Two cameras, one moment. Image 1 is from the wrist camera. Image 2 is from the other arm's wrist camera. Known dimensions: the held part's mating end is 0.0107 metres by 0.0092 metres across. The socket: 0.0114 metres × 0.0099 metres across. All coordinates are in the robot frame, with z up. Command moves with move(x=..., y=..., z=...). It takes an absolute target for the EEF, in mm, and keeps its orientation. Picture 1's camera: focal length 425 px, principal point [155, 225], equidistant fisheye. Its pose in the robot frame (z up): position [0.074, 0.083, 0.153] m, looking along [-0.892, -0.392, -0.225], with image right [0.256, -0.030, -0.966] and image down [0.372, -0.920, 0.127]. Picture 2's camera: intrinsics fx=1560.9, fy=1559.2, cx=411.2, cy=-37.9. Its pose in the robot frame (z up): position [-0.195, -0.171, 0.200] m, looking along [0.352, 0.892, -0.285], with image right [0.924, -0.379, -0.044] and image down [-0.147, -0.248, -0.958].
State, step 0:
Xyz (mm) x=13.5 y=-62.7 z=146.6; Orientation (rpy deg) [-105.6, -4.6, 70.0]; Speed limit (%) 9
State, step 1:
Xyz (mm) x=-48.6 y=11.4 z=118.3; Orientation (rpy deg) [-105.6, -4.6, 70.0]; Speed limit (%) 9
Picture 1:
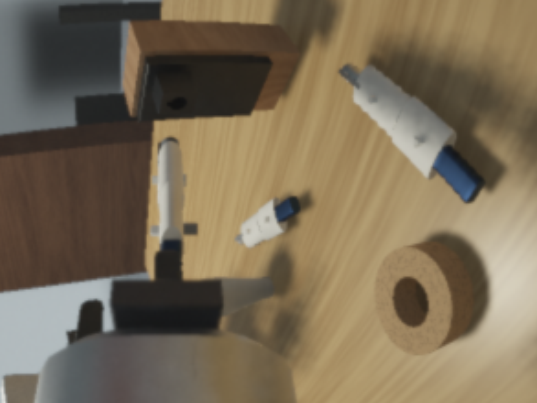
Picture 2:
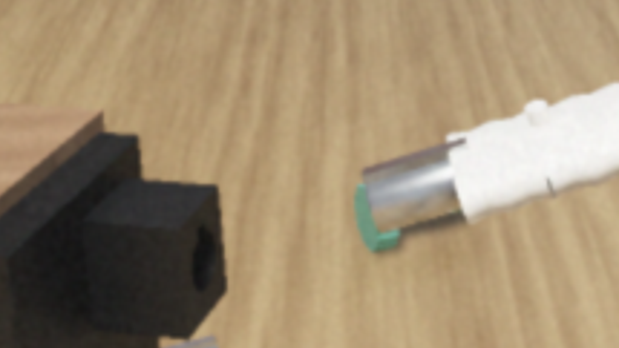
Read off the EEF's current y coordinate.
11.4
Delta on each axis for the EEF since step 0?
x=-62.1 y=74.1 z=-28.3
